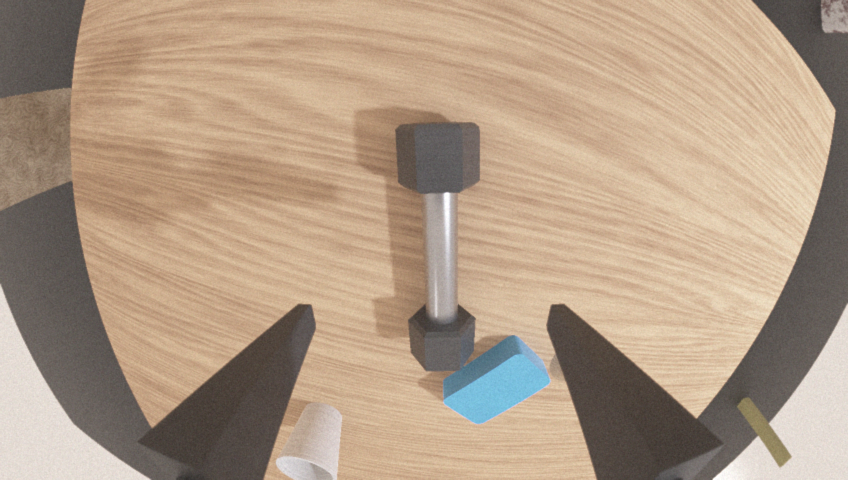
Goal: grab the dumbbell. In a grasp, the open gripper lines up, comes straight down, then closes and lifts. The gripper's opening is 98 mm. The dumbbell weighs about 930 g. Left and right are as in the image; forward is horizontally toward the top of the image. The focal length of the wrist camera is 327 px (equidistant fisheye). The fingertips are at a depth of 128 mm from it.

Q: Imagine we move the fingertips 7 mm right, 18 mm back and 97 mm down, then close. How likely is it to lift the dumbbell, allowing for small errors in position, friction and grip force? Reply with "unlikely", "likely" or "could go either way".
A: could go either way
